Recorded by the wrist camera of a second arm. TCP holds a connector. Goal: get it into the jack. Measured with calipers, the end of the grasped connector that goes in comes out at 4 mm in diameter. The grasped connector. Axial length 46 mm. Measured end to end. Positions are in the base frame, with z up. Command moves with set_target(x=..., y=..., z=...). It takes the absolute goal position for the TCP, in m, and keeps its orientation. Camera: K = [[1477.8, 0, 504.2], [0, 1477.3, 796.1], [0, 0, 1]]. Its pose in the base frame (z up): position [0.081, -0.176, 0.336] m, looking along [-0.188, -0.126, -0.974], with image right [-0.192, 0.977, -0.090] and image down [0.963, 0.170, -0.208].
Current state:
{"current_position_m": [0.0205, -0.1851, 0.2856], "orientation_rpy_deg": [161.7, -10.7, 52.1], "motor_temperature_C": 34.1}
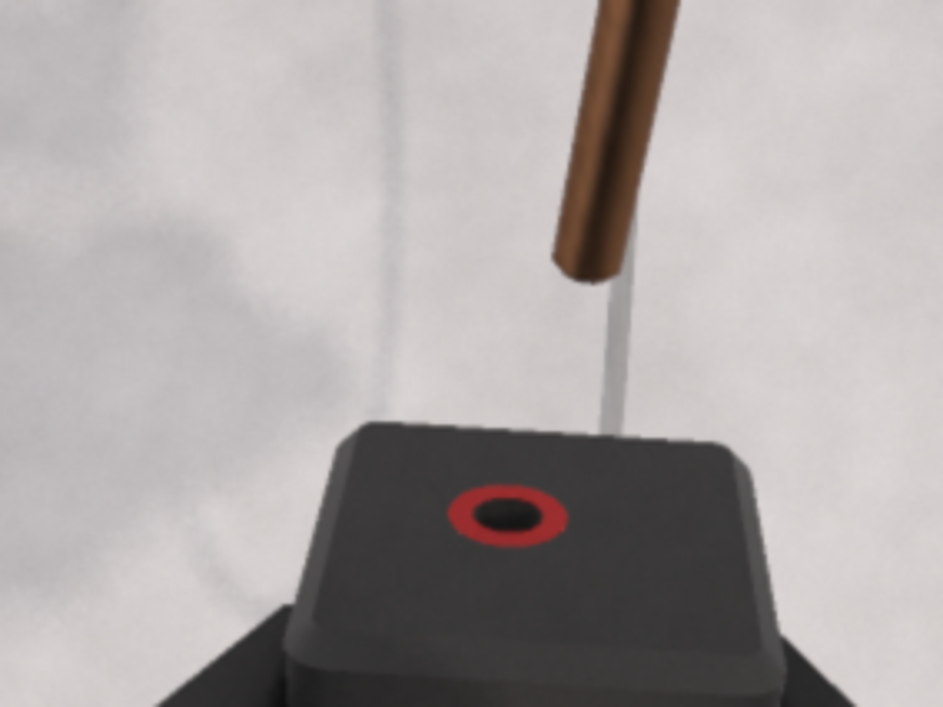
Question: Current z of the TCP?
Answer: 0.2856

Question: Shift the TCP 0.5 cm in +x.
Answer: set_target(x=0.0255, y=-0.1851, z=0.2856)
